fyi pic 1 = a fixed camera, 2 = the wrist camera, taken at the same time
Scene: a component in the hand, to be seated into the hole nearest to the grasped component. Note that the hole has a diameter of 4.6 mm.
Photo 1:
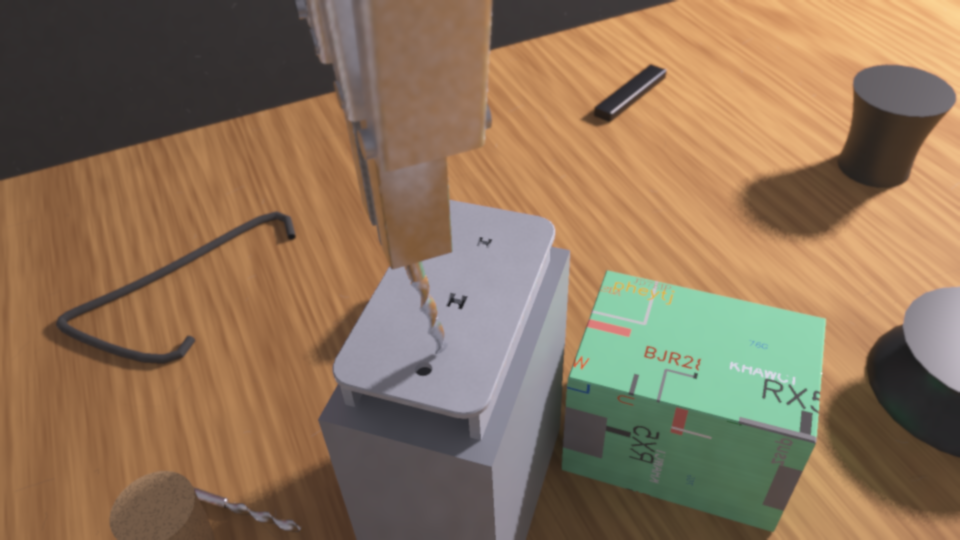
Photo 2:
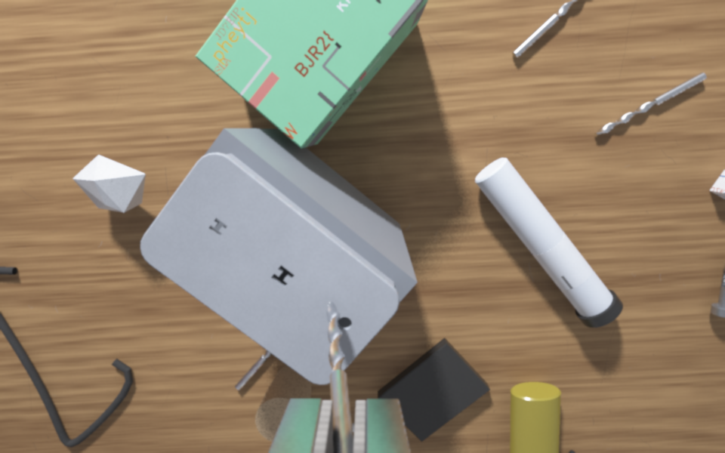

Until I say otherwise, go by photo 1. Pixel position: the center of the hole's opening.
(423, 369)
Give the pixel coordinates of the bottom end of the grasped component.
(441, 348)
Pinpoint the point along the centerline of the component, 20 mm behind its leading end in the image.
(427, 307)
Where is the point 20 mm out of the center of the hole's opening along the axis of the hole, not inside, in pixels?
(416, 317)
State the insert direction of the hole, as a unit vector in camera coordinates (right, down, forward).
[0.04, 0.71, 0.71]
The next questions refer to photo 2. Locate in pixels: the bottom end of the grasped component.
(332, 307)
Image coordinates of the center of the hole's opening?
(344, 323)
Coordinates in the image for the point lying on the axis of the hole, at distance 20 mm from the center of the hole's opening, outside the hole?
(340, 353)
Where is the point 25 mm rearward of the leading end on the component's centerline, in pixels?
(336, 355)
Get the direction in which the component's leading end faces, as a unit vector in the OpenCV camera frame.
[-0.10, -0.35, 0.93]
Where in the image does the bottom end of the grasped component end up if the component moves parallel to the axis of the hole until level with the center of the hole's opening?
(333, 305)
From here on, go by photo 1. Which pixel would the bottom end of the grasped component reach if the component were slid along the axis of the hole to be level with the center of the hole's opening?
(441, 351)
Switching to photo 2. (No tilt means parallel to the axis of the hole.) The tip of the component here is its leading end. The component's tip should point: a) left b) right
b
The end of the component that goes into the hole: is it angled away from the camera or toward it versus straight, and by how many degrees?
Toward the camera, 6.8°
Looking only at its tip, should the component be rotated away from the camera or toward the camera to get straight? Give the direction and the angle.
Away from the camera, 6.8°
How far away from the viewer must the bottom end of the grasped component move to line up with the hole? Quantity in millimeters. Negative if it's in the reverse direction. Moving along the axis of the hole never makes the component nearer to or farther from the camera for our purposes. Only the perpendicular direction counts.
5.5
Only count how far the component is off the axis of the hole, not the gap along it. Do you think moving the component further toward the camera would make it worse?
Yes
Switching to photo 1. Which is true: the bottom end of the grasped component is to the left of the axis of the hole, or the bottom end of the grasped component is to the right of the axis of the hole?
right
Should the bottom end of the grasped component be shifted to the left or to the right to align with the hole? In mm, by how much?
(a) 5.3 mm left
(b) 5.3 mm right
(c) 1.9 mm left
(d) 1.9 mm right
a
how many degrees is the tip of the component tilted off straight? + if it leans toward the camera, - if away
-8.4°
